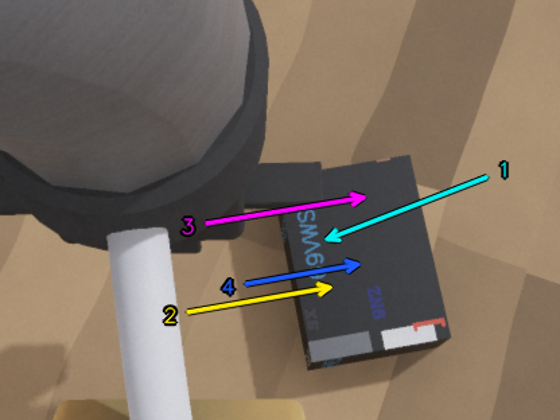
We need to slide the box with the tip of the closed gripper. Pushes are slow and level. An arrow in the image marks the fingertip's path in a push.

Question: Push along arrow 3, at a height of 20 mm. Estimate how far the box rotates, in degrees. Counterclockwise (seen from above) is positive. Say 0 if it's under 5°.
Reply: -46
